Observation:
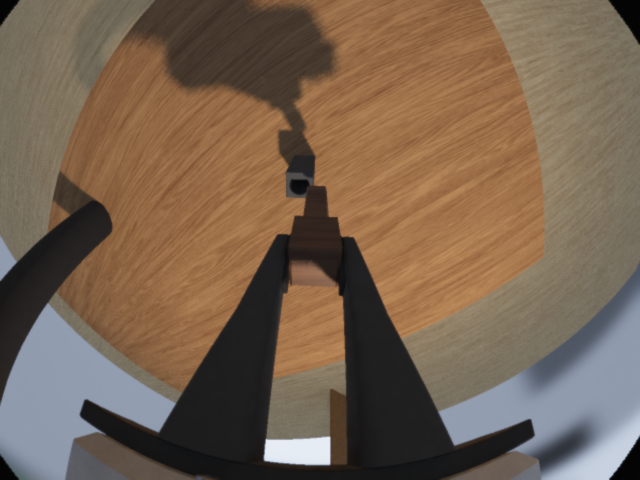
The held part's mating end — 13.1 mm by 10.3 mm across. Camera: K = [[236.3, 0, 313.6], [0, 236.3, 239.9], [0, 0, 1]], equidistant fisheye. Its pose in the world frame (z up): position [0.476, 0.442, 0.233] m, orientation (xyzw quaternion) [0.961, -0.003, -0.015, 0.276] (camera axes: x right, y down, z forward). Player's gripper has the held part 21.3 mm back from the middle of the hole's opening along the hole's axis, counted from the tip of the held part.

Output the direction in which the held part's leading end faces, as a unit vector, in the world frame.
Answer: [-0.01, 0.00, -1.00]
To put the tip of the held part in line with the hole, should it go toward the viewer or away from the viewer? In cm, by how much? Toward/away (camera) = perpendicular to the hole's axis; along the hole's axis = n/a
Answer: 0.58 cm away
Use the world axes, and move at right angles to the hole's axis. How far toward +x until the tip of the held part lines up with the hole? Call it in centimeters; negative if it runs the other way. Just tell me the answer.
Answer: -1.35
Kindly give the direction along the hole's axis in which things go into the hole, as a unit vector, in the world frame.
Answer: [0.00, 0.00, -1.00]
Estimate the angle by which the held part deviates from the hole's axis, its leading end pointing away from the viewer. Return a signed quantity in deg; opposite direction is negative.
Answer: 0
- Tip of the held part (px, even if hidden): (316, 190)
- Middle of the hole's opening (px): (299, 185)
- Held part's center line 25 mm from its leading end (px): (316, 205)
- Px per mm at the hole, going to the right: 1.3
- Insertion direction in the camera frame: [0.03, -0.53, 0.85]
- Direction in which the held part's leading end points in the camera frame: [0.02, -0.53, 0.85]
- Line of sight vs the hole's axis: 19°
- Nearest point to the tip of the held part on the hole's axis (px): (296, 195)
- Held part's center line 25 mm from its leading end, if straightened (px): (316, 205)
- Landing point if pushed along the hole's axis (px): (317, 180)
